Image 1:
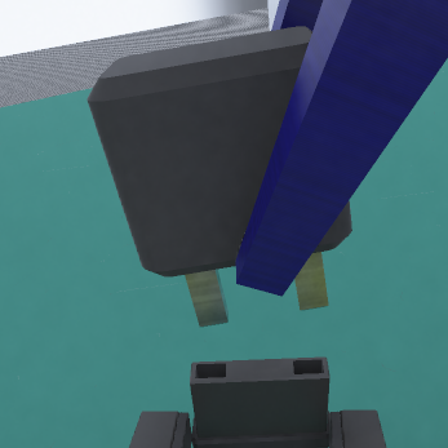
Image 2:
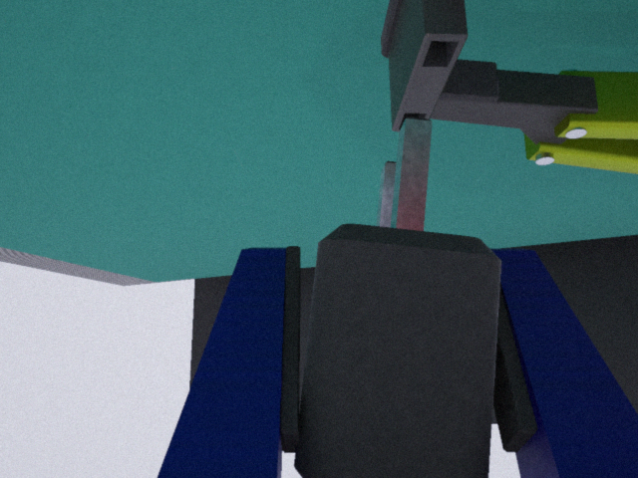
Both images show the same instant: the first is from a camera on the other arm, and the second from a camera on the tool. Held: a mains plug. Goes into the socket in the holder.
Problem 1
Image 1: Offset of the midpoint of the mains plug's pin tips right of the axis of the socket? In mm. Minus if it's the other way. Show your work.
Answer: Leading end at (264, 313), socket at (259, 368)
Gap along the axis ≈ 12.2 mm
Pushed straight in, it lands at (265, 353)
Its miss has a component of 6.2 px right
Scale that way ≈ 4.37 px/mm
Offset = 6.2 / 4.37 = 1.4 mm
So: 1.4
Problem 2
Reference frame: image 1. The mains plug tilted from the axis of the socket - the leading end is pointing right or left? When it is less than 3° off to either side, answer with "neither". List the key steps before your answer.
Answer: Leading end at (264, 313)
50 mm back along its center line: (214, 74)
If it were straight, that would be at (256, 78)
The difference has a component of 43.1 px left
At about 5.93 px/mm, that's 43.1 / 5.93 = 7.3 mm
Its tail end leans asin(7.3 / 50) = 8° that way, so its leading end points right
So: right
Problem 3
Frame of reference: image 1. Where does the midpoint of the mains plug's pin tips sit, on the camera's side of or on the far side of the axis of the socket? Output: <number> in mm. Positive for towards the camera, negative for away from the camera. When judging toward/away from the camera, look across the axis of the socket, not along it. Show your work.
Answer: Image 1: leading end at (264, 313), socket at (259, 368)
Image 2: leading end at (403, 147), socket at (424, 91)
Let g be the gap along the axis, d the offset away from image 1's camera, and s the offset to the right in image 1
s ≈ 1.4 mm
In image 1 it looks 12.1 mm out along the axis: 0.71 g + 0.7 d - 0.01 s = 12.1
In image 2 it looks 9.0 mm out along the axis: 0.85 g - 0.14 d - 0.51 s = 9.0
Solving: g = 12.2 mm, d = 4.9 mm
So: -4.9
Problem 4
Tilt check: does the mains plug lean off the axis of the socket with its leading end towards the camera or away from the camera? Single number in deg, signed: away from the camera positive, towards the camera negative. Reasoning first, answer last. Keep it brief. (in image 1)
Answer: If it were straight, the mains plug would be seen about 51° from end-on
It's seen about 57° from end-on
Its tail end leans 57 - 51 = 6° away from the camera, so its leading end points towards the camera
So: -6
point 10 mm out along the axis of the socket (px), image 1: (258, 335)
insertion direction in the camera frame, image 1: [0.00, 0.78, 0.63]
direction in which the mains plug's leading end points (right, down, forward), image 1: [0.15, 0.83, 0.54]
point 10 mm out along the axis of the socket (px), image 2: (427, 140)
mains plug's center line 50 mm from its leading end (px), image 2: (377, 444)
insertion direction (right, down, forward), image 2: [0.00, -0.96, 0.29]
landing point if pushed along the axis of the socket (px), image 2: (400, 86)
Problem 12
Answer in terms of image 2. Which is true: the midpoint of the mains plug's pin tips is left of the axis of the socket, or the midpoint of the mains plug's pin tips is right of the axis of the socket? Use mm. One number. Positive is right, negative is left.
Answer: -4.4
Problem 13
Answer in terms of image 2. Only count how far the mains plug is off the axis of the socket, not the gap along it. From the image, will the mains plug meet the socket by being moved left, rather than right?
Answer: No
